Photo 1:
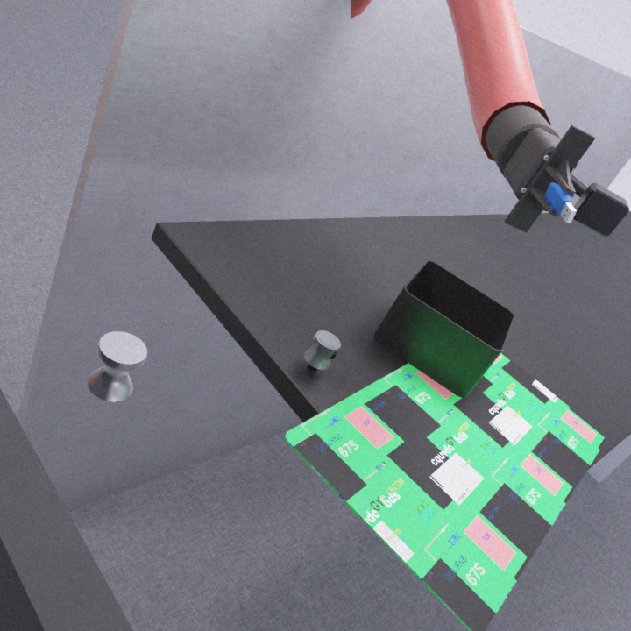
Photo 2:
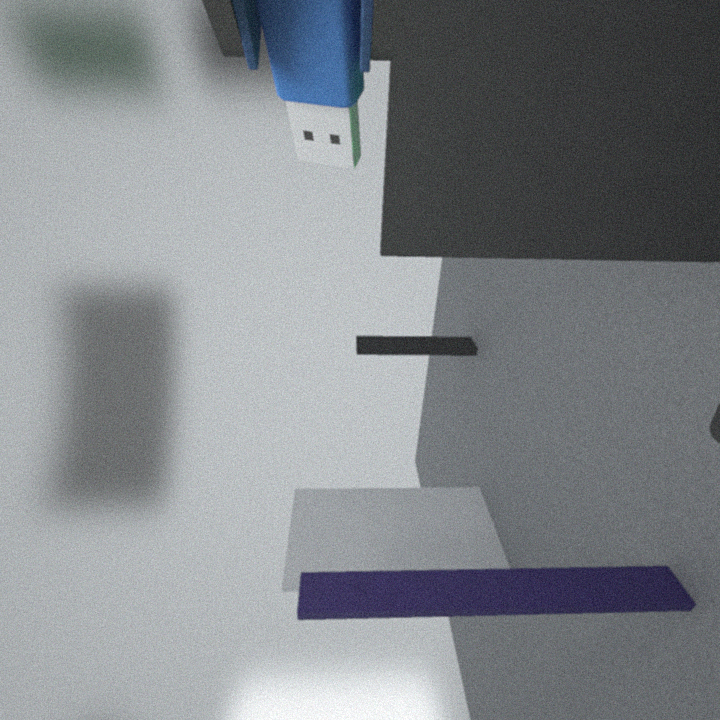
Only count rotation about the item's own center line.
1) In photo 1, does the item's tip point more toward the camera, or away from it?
toward

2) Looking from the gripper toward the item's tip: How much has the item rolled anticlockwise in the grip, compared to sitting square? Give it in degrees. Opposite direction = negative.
-19

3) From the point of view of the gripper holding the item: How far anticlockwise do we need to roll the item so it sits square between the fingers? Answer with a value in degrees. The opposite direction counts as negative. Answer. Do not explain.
+19

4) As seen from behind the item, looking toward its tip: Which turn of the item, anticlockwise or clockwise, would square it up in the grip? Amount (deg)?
19° anticlockwise
